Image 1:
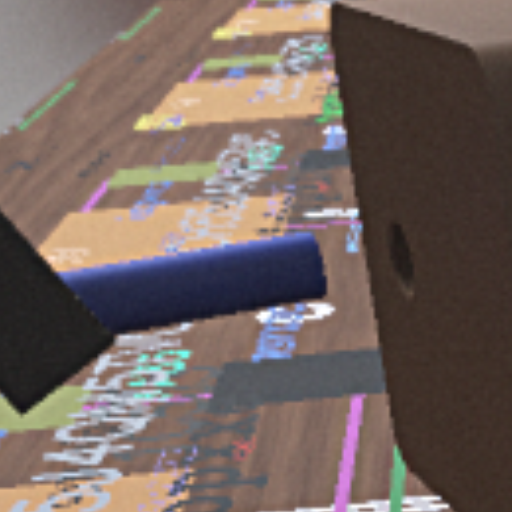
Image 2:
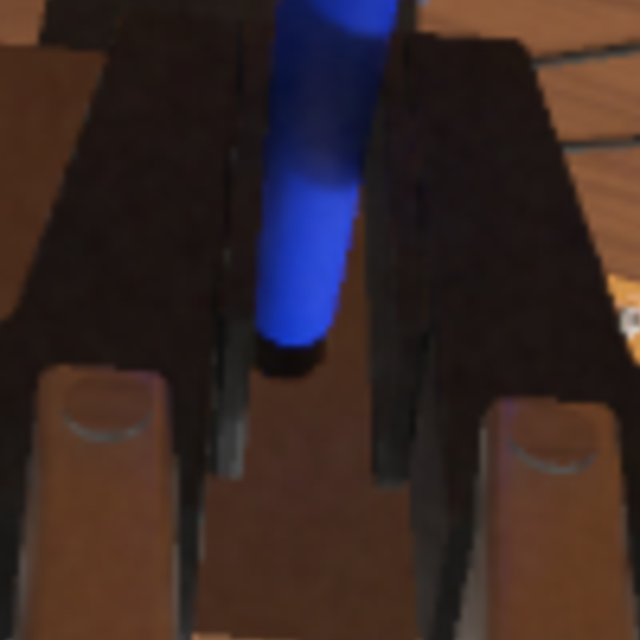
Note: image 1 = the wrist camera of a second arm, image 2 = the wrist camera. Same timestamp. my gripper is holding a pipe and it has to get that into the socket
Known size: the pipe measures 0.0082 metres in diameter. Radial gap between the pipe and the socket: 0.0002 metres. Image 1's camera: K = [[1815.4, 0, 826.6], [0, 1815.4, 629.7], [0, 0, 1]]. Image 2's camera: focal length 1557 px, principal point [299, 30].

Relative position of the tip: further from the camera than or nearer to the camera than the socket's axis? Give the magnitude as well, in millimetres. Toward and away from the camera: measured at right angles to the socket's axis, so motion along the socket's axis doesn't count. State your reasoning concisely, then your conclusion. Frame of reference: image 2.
Image 2: tip at [292, 305], socket at [284, 337]
Image 1: tip at [316, 265], socket at [401, 259]
Let g be the gap along the axis, d the offset away from image 2's camera, and s the offset to the right in image 2
s ≈ 0.3 mm
In image 2 it looks 3.1 mm out along the axis: 0.39 g + 0.92 d = 3.1
In image 1 it looks 10.2 mm out along the axis: 0.96 g + 0.08 d + 0.26 s = 10.2
Solving: g = 10.6 mm, d = -1.1 mm
=> Nearer, 1.1 mm
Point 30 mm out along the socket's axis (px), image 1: [155, 302]
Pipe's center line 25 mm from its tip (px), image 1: [104, 301]
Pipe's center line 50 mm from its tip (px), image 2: [335, 13]
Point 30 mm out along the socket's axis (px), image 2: [304, 202]
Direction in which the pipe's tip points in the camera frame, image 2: [-0.06, 0.55, 0.83]
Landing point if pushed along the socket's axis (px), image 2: [286, 347]
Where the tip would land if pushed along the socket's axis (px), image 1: [399, 250]
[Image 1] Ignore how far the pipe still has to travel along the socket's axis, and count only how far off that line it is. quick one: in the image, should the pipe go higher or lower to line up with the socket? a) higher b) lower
b
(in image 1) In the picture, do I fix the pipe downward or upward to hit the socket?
Fix it downward in the picture.
